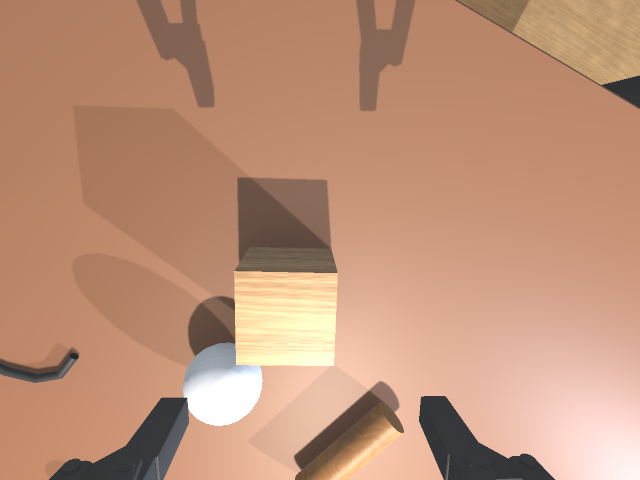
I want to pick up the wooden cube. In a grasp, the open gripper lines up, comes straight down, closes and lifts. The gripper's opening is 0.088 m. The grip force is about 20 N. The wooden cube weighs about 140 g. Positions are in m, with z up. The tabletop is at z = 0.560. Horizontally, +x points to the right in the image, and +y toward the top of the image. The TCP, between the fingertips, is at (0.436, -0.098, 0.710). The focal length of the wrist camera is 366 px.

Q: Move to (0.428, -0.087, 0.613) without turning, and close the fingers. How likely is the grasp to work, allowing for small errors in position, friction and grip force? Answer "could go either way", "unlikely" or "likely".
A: likely

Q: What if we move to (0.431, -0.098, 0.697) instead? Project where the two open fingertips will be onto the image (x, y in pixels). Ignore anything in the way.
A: (186, 389) and (399, 388)

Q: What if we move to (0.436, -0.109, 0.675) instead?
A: (213, 381) and (396, 380)

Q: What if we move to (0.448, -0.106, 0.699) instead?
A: (227, 408) and (439, 406)

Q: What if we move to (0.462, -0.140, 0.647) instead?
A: (276, 399) and (428, 398)
